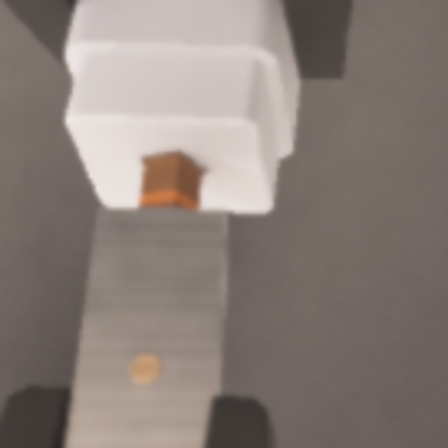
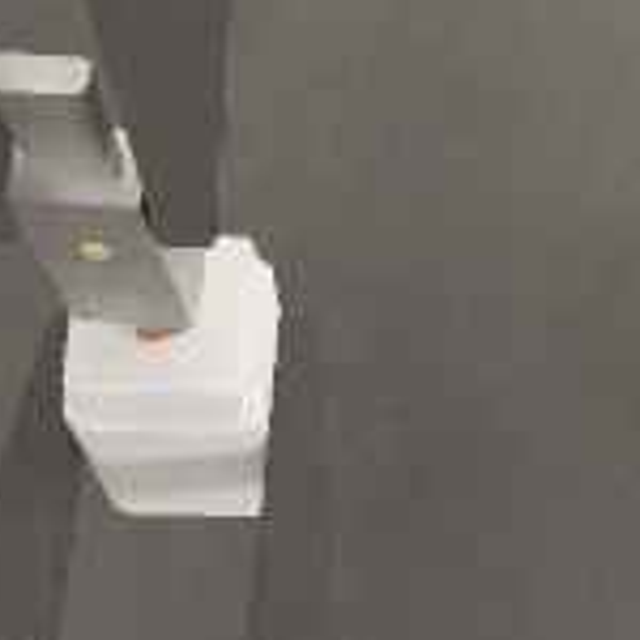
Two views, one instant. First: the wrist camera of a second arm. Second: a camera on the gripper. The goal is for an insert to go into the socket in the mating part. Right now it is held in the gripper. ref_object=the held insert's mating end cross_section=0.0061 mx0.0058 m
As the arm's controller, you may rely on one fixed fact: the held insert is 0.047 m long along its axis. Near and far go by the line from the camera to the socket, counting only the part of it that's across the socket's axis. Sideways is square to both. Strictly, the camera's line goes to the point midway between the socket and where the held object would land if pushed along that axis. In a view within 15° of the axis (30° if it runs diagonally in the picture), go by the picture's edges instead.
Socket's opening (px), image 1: (174, 169)
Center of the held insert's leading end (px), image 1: (171, 167)
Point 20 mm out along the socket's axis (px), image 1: (144, 349)
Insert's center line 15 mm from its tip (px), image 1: (158, 300)
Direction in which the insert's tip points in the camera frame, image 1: [-0.03, -0.84, 0.55]
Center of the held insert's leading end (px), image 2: (156, 319)
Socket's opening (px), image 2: (159, 310)
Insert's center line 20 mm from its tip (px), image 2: (112, 231)
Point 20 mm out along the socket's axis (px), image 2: (128, 222)
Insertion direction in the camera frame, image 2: [0.01, 0.45, 0.89]
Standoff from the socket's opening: 0.6 mm
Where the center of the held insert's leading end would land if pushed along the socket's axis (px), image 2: (157, 321)
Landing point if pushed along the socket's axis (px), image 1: (172, 162)
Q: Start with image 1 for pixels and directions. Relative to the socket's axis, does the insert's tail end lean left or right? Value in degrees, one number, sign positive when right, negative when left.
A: 3
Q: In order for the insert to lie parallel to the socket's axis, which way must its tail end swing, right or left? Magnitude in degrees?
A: 3° left
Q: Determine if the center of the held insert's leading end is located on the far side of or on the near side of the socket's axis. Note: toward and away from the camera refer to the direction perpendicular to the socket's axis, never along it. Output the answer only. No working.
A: Near side
